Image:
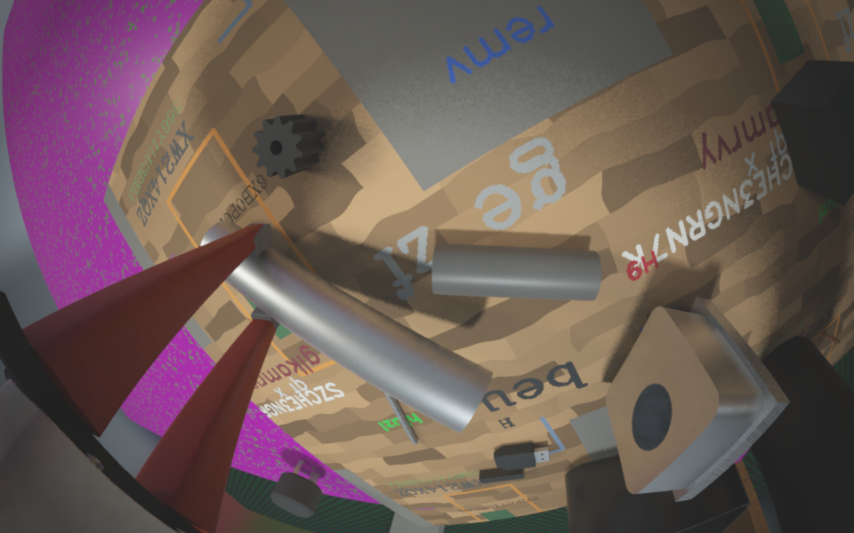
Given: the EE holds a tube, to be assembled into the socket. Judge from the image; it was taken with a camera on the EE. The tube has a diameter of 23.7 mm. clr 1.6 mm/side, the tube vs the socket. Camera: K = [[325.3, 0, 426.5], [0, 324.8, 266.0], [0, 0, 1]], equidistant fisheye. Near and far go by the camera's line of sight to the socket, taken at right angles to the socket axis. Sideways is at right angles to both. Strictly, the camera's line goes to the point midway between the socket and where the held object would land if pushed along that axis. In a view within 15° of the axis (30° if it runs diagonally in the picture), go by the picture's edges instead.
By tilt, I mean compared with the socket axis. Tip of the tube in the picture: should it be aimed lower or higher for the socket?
higher
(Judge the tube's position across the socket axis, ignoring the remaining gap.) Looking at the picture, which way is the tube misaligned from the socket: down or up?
Down
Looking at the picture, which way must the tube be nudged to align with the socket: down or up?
Up
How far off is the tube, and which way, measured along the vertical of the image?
1.0 mm toward the bottom
